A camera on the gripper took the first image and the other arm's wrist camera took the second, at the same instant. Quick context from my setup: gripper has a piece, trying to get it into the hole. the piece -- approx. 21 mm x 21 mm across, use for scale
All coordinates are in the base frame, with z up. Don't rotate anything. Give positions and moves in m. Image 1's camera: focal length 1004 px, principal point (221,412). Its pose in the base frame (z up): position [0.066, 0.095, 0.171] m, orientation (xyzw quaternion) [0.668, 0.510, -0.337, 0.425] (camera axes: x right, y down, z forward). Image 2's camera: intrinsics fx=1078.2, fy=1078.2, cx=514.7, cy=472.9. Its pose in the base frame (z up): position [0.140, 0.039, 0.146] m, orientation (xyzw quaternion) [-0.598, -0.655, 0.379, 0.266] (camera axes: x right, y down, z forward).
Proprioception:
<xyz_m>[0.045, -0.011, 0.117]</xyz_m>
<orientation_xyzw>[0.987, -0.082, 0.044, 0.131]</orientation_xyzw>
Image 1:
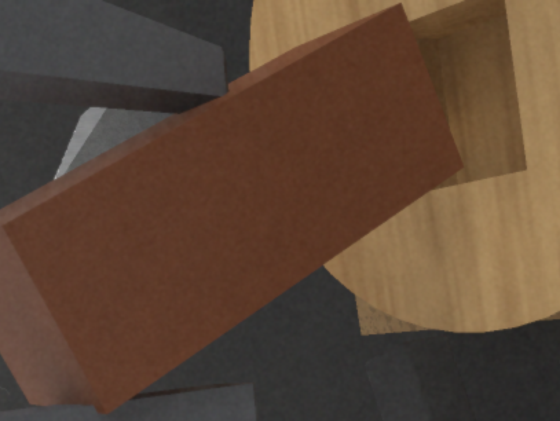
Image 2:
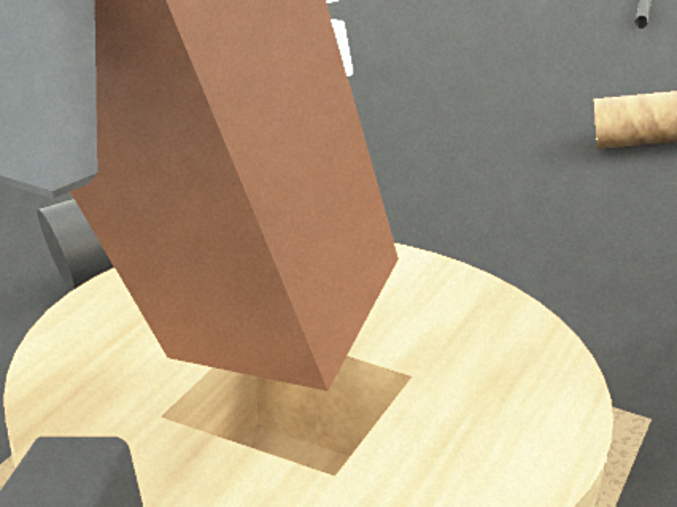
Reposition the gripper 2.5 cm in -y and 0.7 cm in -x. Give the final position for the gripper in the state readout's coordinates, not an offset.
[0.038, -0.036, 0.117]
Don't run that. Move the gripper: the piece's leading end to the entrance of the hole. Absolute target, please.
[0.045, -0.013, 0.105]
